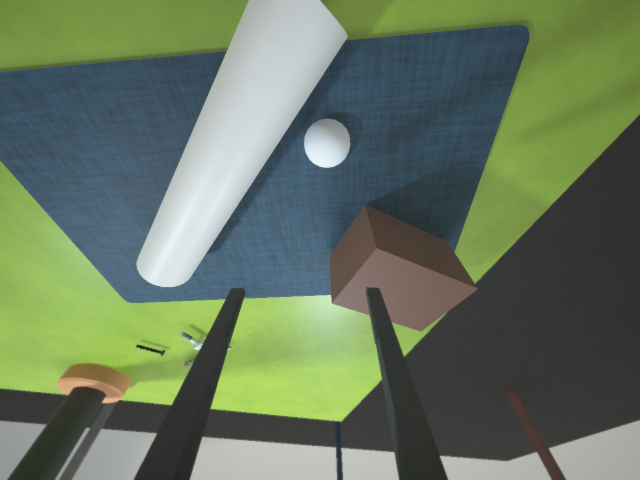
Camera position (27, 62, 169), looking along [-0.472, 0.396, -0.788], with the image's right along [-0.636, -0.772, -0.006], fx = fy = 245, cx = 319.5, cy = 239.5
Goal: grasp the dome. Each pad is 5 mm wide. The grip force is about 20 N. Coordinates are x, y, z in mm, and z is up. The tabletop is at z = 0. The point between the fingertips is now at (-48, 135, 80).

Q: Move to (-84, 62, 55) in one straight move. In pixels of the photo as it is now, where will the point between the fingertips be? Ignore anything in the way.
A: (442, 235)

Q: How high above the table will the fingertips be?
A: 55 mm

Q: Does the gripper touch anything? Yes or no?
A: No

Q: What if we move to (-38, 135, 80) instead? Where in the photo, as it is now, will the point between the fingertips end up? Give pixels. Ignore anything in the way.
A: (292, 280)

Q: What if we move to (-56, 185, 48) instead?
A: (264, 289)

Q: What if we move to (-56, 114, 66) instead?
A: (342, 262)

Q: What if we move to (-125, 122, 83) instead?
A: (396, 345)
